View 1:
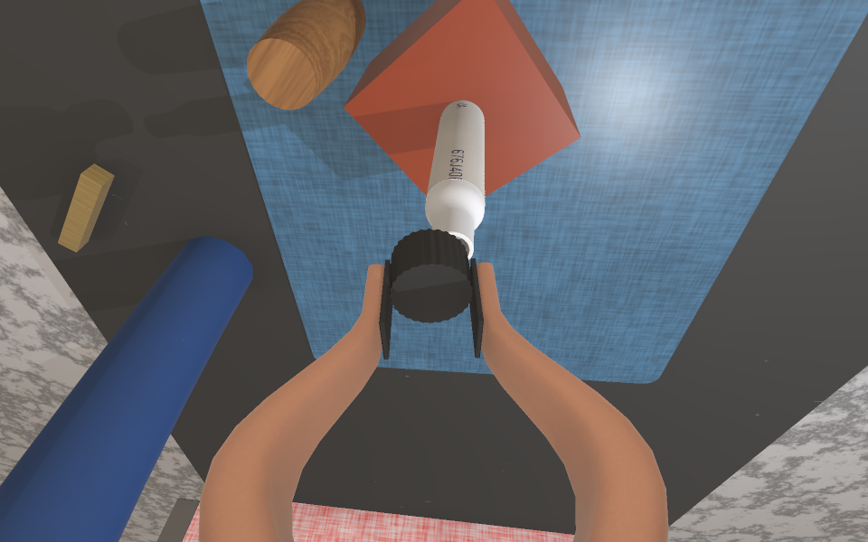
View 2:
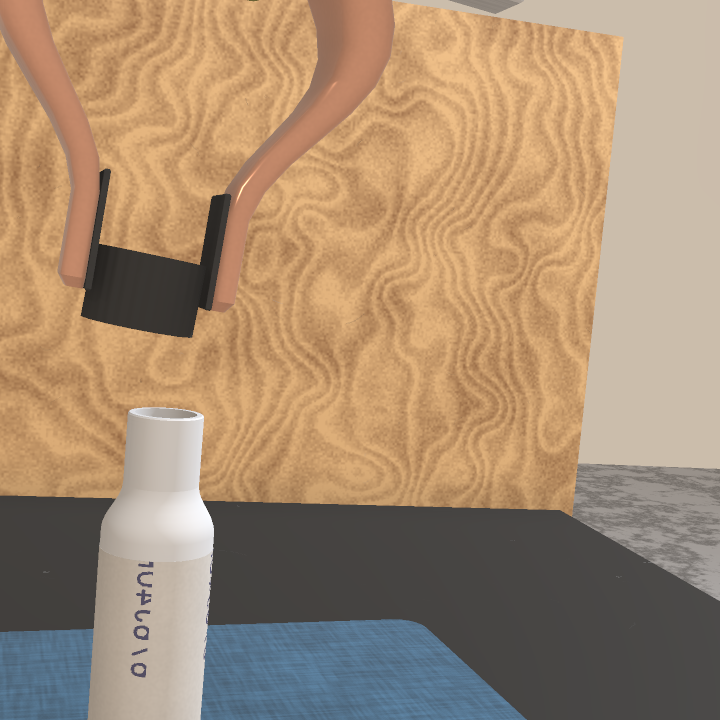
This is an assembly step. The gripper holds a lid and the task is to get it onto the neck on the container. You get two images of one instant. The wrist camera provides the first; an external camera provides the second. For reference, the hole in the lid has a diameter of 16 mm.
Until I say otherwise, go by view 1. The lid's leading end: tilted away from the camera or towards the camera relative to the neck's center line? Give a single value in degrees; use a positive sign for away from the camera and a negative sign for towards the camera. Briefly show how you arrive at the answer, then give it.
Leading end at [429, 259]
10 mm back along its center line: [430, 284]
If it were straight, that would be at [426, 284]
The difference has a component of 0.4 px towards the camera
At about 2.72 px/mm, that's 0.4 / 2.72 = 0.1 mm
Its back end leans asin(0.1 / 10) = 1° that way, so its leading end points away from the camera
Answer: 1
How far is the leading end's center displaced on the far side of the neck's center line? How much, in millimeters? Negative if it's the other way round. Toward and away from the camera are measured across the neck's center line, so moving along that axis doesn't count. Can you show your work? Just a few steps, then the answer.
View 1: leading end at [429, 259], neck at [451, 249]
View 2: leading end at [137, 326], neck at [166, 413]
Let g be the gap along the axis, d the offset away from view 1's camera, and s the offset to the right in view 1
s ≈ -6.1 mm
In view 1 it looks 3.2 mm out along the axis: 0.63 g + 0.77 d + 0.03 s = 3.2
In view 2 it looks 16.3 mm out along the axis: 0.99 g - 0.15 d + 0.01 s = 16.3
Solving: g = 15.3 mm, d = -8.1 mm
Answer: -8.1
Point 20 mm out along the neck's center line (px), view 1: [447, 294]
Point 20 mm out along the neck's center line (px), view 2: [173, 307]
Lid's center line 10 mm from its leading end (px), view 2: [147, 275]
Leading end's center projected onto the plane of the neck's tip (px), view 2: [131, 404]
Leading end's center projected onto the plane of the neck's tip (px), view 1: [434, 227]
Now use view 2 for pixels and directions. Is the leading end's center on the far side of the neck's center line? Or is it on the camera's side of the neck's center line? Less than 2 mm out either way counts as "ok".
Far side
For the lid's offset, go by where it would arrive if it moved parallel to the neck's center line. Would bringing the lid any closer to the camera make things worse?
No
